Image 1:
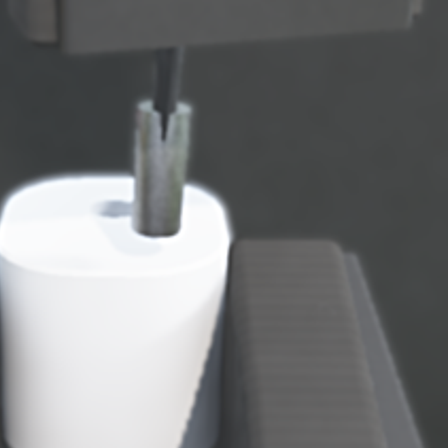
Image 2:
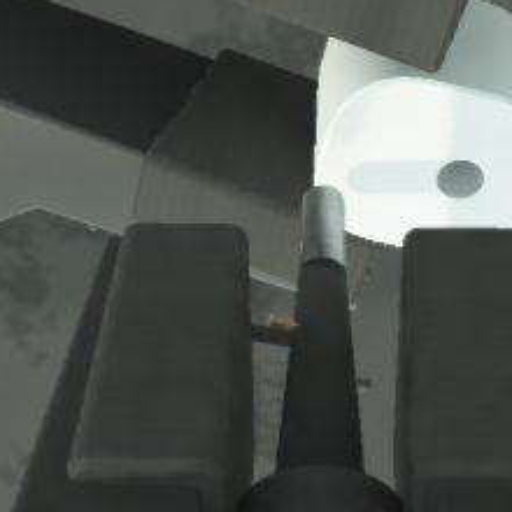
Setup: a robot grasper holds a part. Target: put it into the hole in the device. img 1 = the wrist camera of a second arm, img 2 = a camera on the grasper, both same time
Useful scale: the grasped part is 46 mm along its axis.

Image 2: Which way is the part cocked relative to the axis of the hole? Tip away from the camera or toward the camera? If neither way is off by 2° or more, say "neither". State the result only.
Toward
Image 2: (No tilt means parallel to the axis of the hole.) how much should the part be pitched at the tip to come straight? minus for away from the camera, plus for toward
-3°
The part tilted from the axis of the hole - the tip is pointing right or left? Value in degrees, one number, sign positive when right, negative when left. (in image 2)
-1
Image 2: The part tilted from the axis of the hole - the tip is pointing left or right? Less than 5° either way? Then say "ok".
ok
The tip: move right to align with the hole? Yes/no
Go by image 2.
Yes
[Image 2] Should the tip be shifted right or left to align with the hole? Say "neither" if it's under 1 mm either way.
Right
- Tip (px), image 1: x=156, y=230
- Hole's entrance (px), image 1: x=114, y=208
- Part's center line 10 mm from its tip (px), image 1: x=165, y=88
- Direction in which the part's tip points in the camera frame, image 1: [-0.05, 0.95, 0.32]
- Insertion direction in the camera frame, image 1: [0.00, 0.94, 0.34]
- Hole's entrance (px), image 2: x=460, y=179
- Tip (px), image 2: x=323, y=200
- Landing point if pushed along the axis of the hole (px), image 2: x=324, y=180
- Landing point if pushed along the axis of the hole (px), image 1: x=155, y=266
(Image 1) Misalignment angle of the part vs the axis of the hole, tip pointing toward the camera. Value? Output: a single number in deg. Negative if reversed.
+1
